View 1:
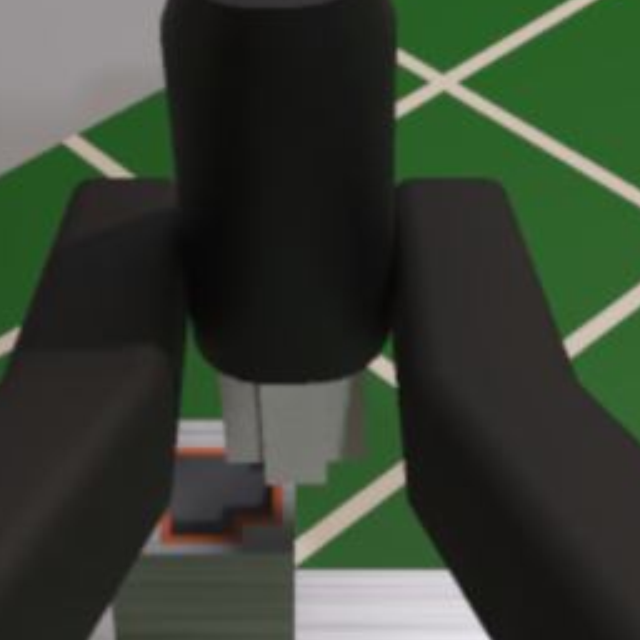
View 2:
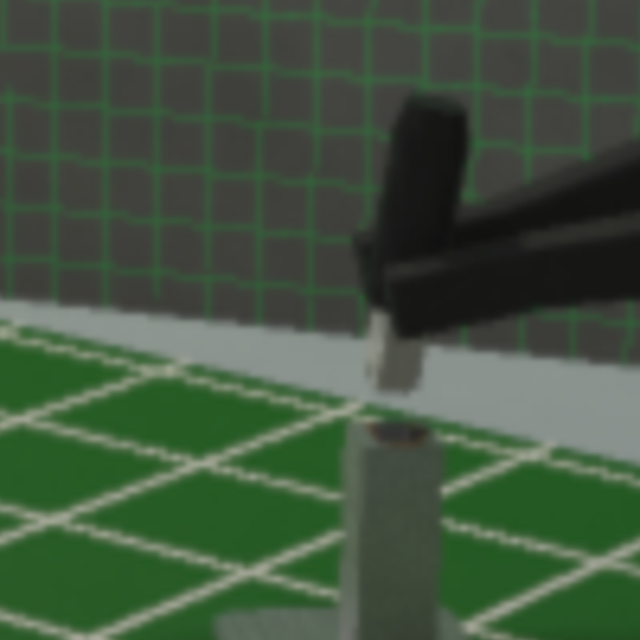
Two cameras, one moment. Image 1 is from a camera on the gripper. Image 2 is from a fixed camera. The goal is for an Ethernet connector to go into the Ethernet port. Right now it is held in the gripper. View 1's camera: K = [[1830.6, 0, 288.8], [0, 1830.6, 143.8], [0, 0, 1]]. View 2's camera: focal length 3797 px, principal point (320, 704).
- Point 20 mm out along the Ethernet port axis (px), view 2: (398, 326)
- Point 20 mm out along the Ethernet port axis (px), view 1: (196, 318)
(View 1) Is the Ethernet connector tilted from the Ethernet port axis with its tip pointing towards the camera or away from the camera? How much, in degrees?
8 deg away
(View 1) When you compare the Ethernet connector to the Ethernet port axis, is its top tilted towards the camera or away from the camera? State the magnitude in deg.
8 deg towards
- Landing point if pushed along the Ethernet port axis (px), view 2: (384, 420)
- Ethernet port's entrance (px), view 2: (394, 433)
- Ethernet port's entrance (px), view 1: (204, 484)
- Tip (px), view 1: (296, 430)
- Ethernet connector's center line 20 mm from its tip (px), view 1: (289, 279)
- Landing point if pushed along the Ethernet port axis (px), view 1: (295, 484)
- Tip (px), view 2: (385, 384)
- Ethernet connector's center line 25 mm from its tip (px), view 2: (409, 252)
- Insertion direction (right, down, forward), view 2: [-0.03, 0.93, 0.36]
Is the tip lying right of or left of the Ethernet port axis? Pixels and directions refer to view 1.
Right
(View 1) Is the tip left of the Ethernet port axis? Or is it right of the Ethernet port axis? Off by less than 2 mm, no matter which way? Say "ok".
Right
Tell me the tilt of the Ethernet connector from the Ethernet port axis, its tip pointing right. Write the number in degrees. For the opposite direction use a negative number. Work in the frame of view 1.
2
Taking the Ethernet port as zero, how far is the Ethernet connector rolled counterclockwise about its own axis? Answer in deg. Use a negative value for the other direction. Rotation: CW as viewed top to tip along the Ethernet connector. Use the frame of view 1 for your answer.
0
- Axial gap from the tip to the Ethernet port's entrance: 6.8 mm
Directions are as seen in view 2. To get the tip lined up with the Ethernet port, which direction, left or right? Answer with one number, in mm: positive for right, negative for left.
1.8
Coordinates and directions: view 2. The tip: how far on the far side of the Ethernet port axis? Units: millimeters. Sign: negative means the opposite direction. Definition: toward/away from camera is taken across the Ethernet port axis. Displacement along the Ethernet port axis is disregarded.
7.8
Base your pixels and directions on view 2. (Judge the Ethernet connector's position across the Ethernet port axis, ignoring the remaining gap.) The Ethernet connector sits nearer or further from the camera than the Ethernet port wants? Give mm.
Further, 7.8 mm.
